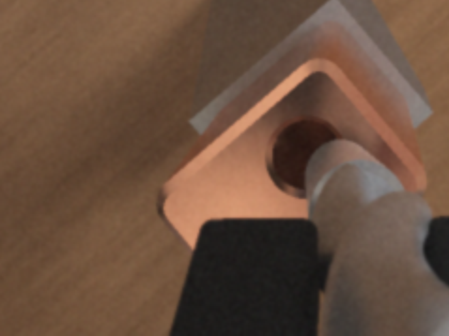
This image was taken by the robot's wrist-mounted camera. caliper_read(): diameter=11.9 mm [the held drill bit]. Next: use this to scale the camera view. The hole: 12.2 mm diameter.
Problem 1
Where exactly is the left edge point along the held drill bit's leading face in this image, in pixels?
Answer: [312, 171]

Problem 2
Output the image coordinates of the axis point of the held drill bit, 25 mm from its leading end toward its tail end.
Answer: [350, 197]

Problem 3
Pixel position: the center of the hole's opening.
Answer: [306, 157]

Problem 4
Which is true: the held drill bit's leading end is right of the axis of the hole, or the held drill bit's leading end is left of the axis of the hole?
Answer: right

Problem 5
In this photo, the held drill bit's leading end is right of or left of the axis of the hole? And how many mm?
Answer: 6 mm right

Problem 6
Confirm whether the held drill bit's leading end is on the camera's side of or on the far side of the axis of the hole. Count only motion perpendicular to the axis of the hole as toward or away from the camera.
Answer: far side

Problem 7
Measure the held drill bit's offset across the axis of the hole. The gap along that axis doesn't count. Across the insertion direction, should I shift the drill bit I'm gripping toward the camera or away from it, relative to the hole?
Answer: I should shift it toward the camera.

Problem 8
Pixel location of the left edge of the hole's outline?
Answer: [271, 151]

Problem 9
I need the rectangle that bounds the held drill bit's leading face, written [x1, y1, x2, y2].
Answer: [312, 146, 366, 205]

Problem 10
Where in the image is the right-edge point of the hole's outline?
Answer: [340, 162]

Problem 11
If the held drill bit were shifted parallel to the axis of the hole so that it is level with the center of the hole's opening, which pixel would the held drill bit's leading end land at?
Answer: [340, 170]

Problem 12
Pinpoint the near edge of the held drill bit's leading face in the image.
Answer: [343, 146]

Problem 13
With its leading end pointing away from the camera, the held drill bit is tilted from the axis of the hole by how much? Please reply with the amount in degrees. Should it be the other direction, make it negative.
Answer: 14.7

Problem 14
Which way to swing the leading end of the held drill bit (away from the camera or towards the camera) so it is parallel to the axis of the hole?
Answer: towards

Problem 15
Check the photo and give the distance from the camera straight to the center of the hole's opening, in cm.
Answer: 12.8 cm

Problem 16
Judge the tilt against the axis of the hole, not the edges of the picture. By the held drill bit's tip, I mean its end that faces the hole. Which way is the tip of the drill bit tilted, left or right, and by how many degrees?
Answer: Left, 2.9 degrees

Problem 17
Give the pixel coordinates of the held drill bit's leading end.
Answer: [339, 176]
